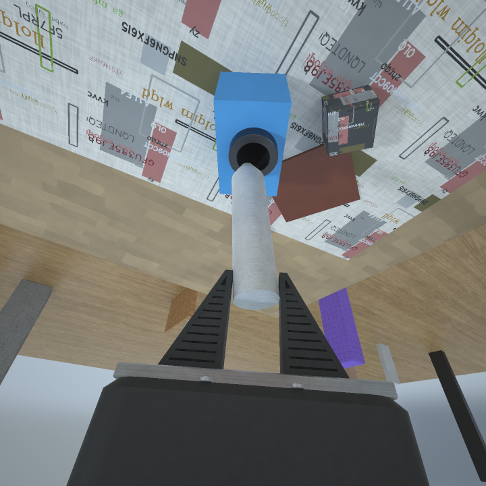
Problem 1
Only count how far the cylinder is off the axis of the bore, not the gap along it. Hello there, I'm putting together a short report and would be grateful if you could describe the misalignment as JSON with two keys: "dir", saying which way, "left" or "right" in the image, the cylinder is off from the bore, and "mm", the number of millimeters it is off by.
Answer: {"dir": "left", "mm": 4.7}
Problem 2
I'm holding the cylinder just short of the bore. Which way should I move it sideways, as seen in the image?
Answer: Right.
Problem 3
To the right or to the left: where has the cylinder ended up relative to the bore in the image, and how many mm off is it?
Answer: To the left, 4.7 mm
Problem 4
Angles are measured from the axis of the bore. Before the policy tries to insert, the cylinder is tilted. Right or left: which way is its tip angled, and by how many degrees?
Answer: Left, 4 degrees
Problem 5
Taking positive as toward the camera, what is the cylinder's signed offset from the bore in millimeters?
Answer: -4.3 mm
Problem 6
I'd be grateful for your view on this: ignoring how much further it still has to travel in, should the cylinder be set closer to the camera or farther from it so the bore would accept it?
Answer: closer
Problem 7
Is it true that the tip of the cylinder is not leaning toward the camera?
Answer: No
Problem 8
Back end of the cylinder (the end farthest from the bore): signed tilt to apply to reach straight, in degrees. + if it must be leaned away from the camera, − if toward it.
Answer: -2°
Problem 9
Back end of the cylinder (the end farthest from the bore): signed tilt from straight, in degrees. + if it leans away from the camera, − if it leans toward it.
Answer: 2°
